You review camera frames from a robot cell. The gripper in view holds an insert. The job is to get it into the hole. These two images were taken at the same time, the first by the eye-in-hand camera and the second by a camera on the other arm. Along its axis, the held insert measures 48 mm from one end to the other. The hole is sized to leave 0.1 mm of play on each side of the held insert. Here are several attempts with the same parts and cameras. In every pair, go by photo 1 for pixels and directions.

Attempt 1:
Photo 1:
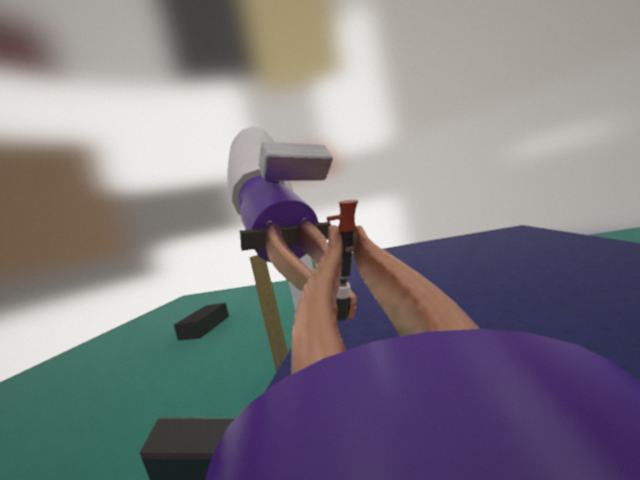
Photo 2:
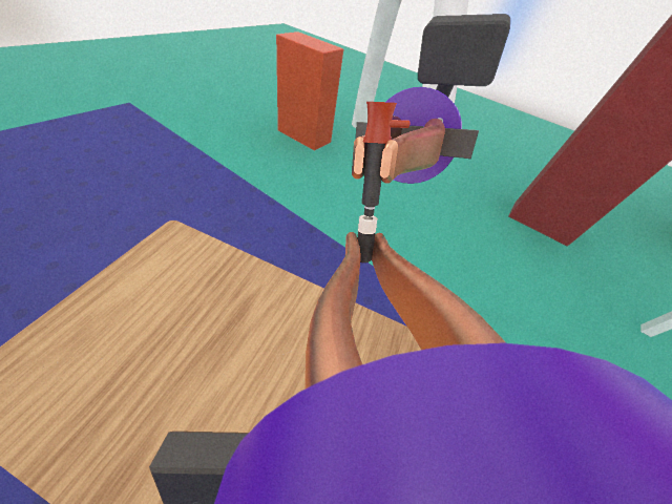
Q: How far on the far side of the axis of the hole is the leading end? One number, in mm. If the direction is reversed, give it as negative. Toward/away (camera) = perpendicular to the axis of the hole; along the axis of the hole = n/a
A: 0.0

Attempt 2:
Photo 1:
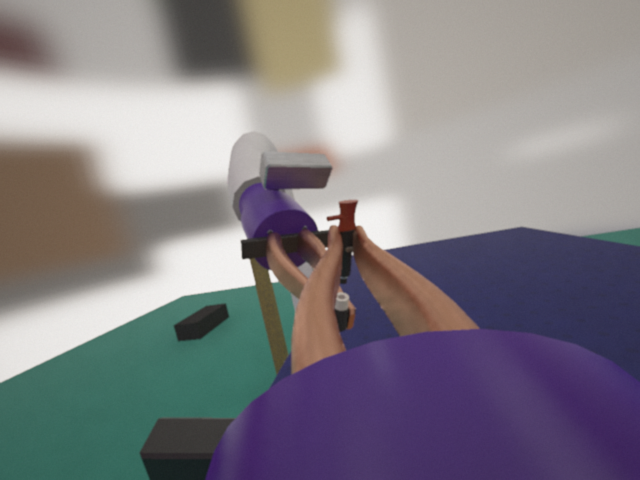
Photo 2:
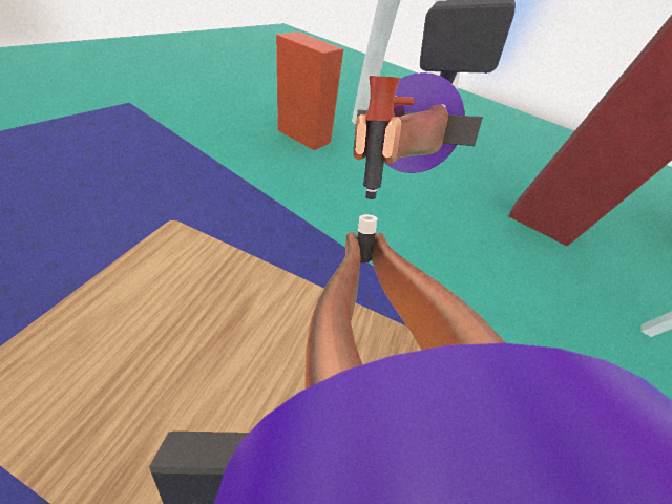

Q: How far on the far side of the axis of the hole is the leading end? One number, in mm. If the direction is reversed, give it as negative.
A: 0.0

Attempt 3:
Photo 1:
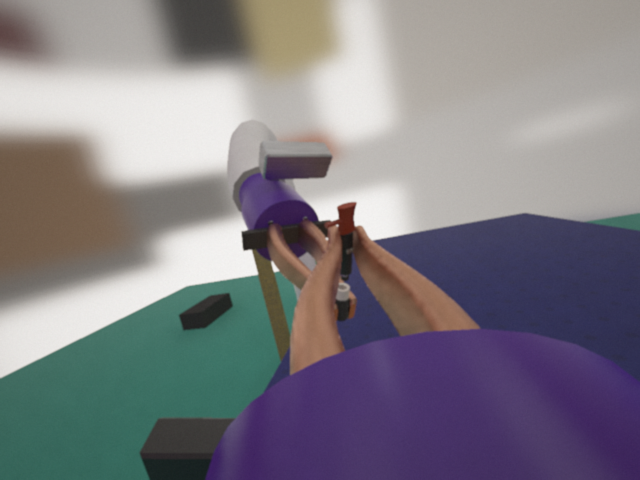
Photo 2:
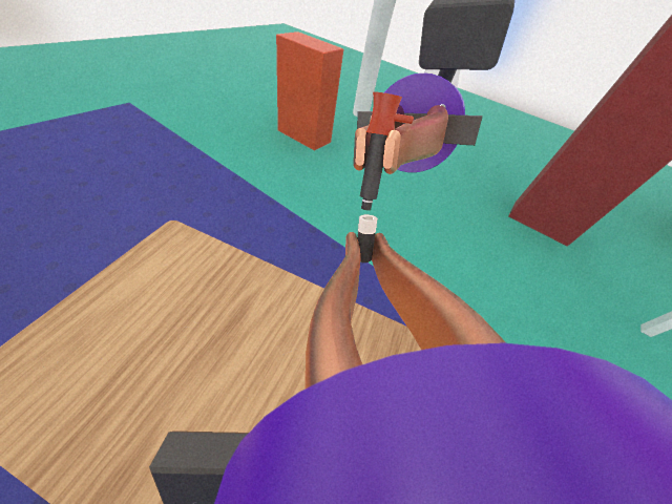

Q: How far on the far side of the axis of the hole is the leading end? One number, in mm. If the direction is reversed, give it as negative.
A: 1.8

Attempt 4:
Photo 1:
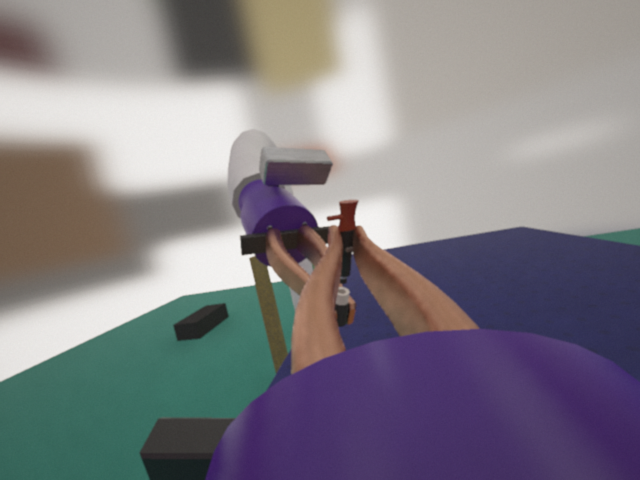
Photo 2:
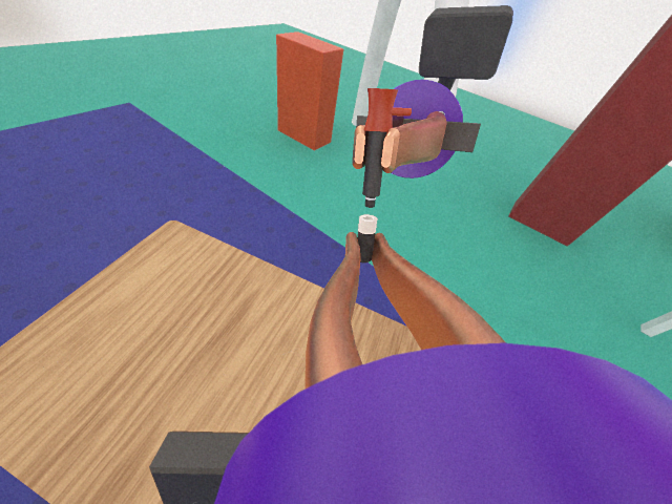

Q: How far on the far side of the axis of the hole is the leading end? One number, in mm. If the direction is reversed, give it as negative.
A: 0.1

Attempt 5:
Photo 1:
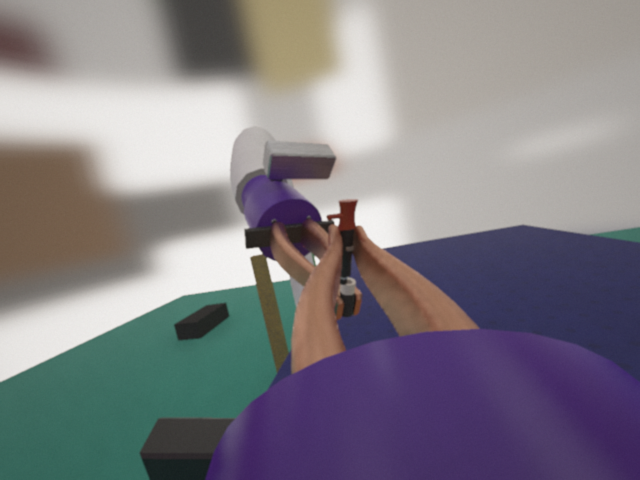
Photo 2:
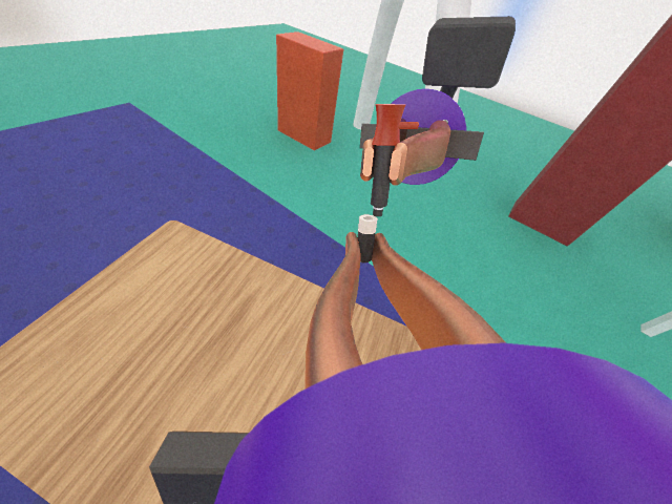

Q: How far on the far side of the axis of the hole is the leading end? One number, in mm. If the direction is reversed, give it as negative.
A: -4.2
